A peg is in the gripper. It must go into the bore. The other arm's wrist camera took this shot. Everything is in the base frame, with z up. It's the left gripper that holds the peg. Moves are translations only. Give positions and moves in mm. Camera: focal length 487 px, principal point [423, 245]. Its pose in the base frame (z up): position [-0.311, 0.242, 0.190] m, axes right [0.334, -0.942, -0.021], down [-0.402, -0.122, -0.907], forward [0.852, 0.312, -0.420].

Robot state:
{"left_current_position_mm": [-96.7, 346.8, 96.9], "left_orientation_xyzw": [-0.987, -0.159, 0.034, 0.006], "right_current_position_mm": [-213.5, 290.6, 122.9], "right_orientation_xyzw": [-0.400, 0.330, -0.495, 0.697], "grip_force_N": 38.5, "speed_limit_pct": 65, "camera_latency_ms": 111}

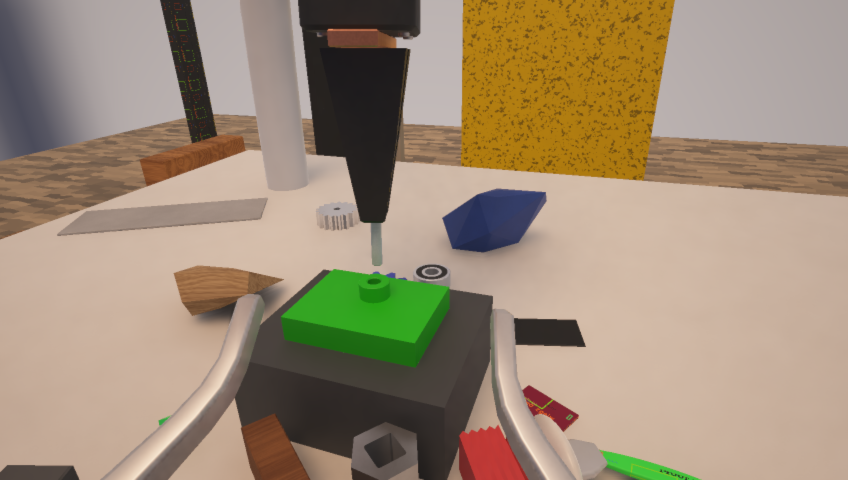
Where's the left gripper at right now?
[-96.7, 346.8, 96.9]

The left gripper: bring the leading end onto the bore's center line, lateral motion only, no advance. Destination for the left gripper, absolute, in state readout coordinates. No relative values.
[-109.7, 342.9, 96.9]
